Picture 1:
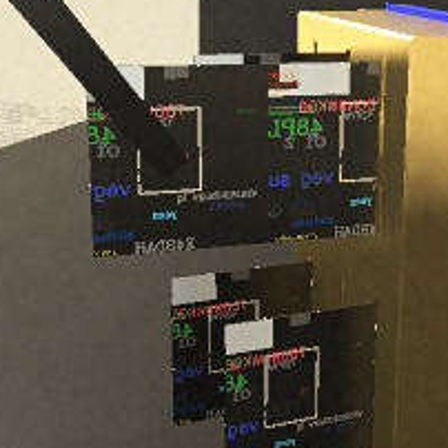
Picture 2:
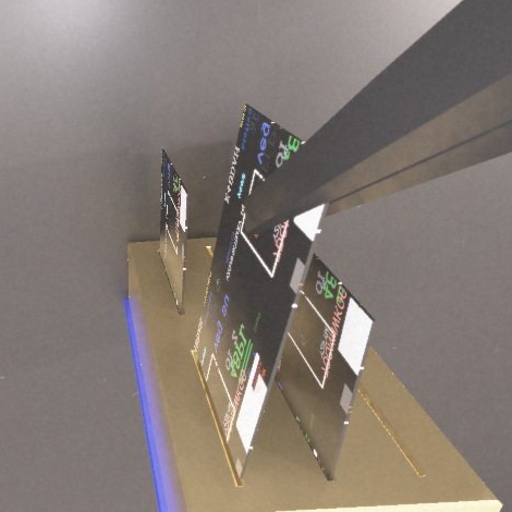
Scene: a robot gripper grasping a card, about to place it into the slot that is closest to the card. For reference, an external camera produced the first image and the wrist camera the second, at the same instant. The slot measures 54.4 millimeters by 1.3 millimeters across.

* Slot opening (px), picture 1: [381, 149]
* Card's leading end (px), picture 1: [376, 149]
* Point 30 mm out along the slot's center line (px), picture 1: [292, 155]
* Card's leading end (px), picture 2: [214, 402]
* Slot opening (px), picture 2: [214, 407]
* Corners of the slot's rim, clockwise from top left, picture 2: [193, 352], [197, 352], [241, 480], [236, 480]
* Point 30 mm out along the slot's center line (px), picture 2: [221, 330]
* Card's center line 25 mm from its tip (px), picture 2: [230, 339]
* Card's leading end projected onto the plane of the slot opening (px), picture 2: [214, 406]
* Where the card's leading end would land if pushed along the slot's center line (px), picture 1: [381, 149]

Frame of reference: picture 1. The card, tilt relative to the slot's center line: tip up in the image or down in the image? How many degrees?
1° down

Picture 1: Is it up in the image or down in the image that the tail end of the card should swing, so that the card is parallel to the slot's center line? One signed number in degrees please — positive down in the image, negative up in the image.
1

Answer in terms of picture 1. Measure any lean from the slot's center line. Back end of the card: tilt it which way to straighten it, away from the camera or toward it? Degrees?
Toward the camera, 6°

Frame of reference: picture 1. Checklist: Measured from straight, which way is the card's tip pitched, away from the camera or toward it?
The tip is pitched 6° toward the camera.

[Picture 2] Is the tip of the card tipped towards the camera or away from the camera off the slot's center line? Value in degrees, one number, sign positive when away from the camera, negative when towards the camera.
-2

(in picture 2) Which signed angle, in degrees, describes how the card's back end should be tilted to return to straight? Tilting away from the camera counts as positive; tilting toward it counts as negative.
-2°
